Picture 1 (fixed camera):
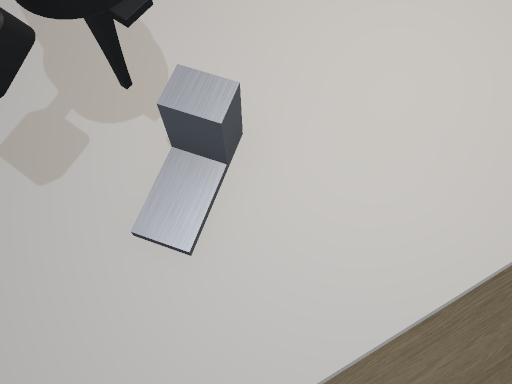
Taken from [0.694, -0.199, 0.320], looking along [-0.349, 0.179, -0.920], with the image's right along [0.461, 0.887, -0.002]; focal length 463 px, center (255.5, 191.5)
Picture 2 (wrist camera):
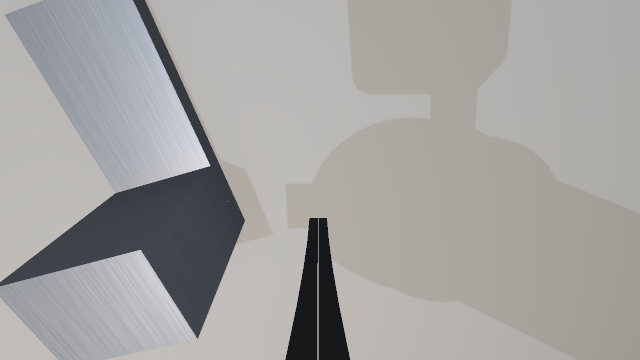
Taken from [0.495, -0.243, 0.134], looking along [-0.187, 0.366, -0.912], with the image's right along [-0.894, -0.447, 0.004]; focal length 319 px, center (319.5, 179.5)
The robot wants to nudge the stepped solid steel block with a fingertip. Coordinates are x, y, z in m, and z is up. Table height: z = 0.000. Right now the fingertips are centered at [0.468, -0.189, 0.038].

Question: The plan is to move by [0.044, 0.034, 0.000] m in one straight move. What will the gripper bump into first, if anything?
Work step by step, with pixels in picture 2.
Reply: Path of the gripper's tip: [318, 223] to [169, 249]
Height above the table: 0.038 m to 0.038 m
After 0.036 m, a finger hits the stepped solid steel block at [179, 311].
Answer: The stepped solid steel block
